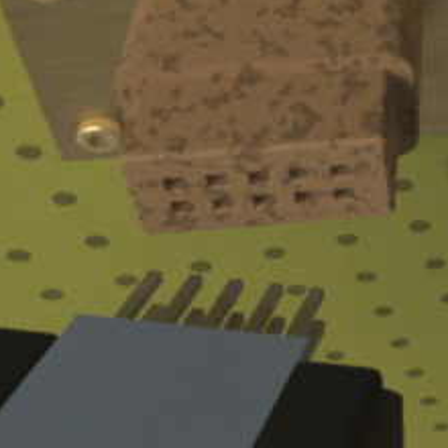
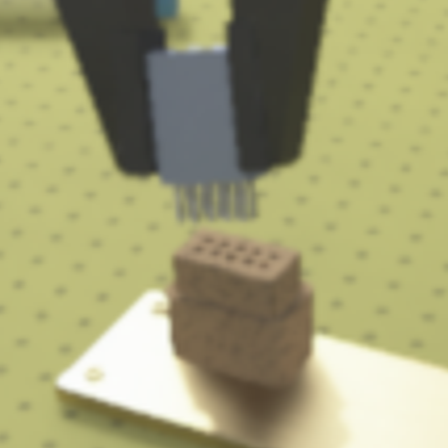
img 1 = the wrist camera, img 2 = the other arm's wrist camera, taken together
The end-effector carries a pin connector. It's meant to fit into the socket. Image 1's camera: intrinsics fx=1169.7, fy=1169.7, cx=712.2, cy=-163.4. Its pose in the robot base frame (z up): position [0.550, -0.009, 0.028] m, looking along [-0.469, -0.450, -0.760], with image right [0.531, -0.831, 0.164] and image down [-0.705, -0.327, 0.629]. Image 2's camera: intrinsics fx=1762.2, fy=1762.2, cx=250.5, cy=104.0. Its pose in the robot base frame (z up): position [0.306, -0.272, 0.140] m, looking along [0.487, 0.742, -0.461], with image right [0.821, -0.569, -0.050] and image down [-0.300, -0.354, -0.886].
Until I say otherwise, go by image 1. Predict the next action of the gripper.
Tilt the pin connector's rear end 18° to the right and 17° away from the viewer, pivoting on its tip. Move the pin connector 0.7 mm to the right and 3.6 mm toward the viewer. Then push it straight in.
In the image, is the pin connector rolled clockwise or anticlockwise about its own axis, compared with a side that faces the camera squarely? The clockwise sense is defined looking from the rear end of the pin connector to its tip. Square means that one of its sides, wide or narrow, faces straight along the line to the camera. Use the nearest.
anticlockwise
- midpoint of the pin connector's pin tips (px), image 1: (237, 300)
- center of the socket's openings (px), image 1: (262, 189)
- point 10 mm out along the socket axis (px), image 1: (247, 293)
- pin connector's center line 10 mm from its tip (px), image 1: (181, 390)
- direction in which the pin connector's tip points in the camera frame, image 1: [0.06, -0.32, 0.95]
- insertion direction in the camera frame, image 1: [-0.16, -0.63, 0.76]
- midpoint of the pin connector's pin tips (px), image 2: (217, 220)
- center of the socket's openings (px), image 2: (236, 252)
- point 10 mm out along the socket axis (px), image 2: (233, 207)
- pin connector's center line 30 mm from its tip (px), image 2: (201, 59)
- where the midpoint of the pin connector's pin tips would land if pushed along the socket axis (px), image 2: (220, 259)
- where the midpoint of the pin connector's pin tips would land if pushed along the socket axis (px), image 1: (251, 213)
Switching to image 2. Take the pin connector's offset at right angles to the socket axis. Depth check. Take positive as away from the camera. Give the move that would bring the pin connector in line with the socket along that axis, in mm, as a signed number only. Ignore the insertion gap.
+2.2
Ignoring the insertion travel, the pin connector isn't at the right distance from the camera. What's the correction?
Move it farther from the camera.
